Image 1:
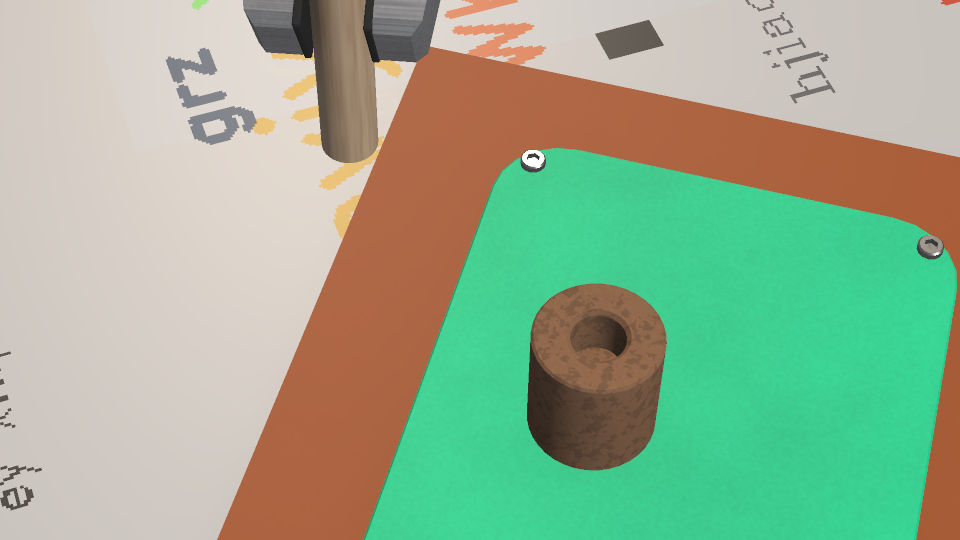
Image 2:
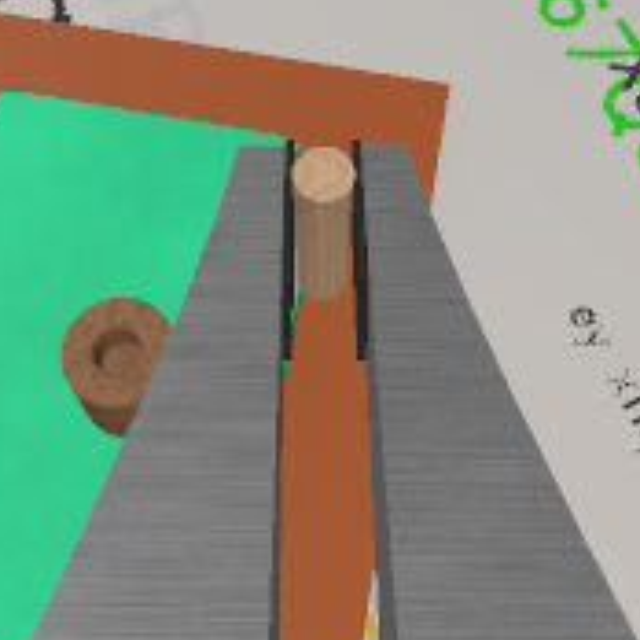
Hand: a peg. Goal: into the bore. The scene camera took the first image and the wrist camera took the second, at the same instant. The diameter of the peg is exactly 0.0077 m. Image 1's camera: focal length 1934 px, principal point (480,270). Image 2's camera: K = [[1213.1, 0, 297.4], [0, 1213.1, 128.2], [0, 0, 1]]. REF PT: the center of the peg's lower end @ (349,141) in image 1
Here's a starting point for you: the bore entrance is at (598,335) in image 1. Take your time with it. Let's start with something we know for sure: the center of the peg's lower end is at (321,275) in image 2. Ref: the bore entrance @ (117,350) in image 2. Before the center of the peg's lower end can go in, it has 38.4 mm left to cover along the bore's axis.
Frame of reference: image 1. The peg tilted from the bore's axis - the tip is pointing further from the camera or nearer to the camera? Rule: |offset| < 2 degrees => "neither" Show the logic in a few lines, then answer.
If it were straight, the peg would be seen about 42° from end-on
It's seen about 42° from end-on
Its top leans 42 - 42 = 0°
Answer: neither

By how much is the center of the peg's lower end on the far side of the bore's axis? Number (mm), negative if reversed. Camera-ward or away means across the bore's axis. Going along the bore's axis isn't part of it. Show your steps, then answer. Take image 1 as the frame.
Image 1: tip at (349,141), bore at (598,335)
Image 2: tip at (321,275), bore at (117,350)
Let g be the gap along the axis, d the offset away from image 1's camera, and s the offset to the right in image 1
s ≈ -35.6 mm
In image 1 it looks 22.7 mm out along the axis: 0.59 g + 0.8 d + 0.08 s = 22.7
In image 2 it looks -3.0 mm out along the axis: 0.34 g - 0.87 d + 0.36 s = -3.0
Solving: g = 38.3 mm, d = 3.7 mm
Answer: 3.7
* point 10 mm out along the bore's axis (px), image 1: (602,295)
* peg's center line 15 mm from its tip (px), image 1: (344,63)
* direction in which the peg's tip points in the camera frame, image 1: [-0.01, 0.61, 0.79]
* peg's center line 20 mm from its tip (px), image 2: (322,220)
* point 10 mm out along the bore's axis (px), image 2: (109,331)
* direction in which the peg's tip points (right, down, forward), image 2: [0.01, 0.48, 0.88]
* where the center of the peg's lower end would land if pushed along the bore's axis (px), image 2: (320,356)
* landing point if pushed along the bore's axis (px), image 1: (361,312)
